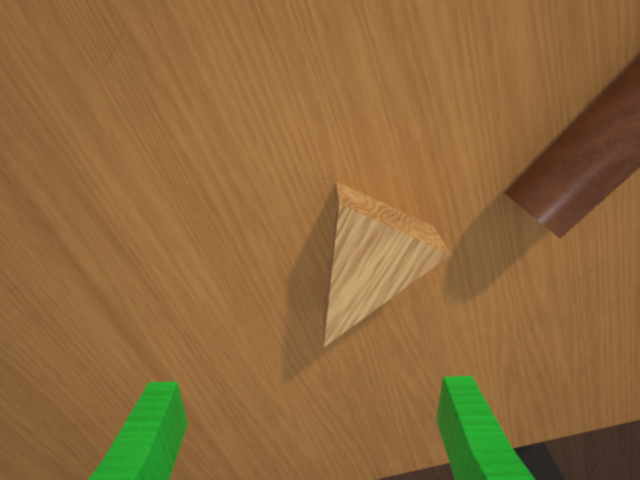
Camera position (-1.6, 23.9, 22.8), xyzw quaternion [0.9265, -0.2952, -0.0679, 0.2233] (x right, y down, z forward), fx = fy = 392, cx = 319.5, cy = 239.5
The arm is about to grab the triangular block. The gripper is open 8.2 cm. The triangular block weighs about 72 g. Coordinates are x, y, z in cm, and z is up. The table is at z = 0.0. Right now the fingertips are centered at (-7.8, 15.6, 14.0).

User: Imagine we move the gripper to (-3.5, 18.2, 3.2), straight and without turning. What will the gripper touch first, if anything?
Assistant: Nothing
